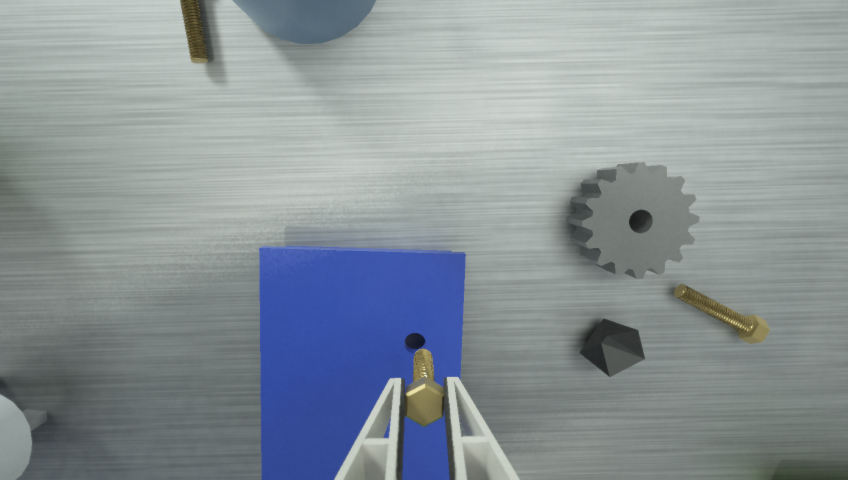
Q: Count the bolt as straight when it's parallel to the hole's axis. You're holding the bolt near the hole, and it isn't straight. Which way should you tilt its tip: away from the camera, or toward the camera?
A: toward
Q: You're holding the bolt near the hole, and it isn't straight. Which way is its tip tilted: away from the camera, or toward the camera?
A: away
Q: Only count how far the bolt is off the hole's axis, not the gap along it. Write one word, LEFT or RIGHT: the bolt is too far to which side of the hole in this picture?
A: RIGHT
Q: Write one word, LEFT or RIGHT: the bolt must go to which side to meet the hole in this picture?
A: LEFT
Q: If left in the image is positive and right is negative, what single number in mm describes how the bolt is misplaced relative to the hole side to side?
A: -2.7 mm
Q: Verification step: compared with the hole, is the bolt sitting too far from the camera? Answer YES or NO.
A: NO
